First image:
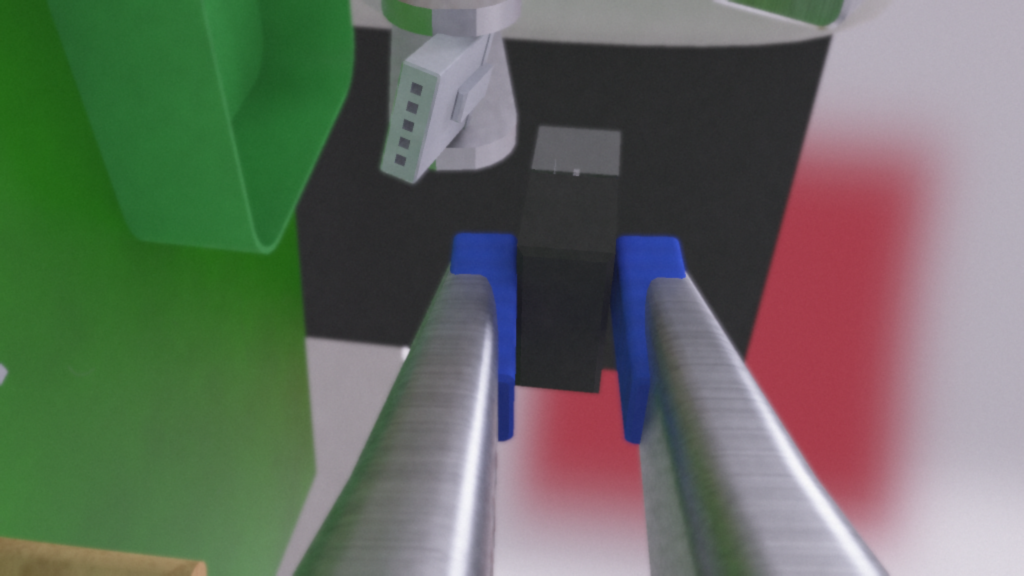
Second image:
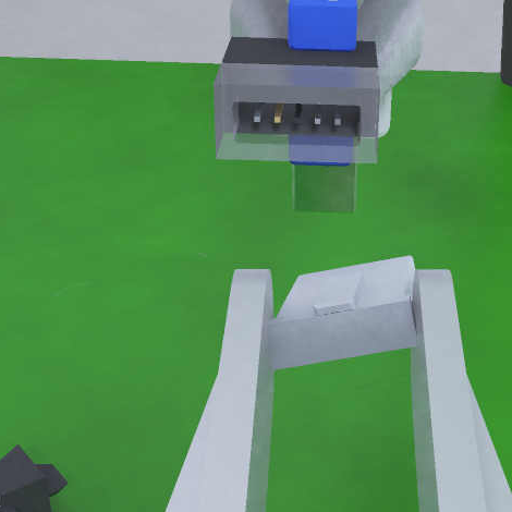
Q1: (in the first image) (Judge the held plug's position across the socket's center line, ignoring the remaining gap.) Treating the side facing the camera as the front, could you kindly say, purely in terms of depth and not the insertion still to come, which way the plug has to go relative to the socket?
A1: Toward the back
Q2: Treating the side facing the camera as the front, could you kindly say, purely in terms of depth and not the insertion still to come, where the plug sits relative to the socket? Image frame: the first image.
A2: In front of it
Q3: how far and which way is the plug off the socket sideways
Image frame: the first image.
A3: 22.3 mm left
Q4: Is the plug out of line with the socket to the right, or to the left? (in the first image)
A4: left
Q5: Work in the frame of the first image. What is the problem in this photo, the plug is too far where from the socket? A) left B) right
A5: A
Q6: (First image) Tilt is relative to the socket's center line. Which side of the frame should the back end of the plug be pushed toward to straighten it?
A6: Left
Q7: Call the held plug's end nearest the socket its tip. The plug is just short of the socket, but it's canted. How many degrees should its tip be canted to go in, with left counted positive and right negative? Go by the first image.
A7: -11°
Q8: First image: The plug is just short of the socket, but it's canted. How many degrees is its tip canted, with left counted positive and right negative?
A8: +11°
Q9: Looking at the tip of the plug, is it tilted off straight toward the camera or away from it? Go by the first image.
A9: Toward
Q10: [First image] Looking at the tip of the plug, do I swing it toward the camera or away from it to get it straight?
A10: Away
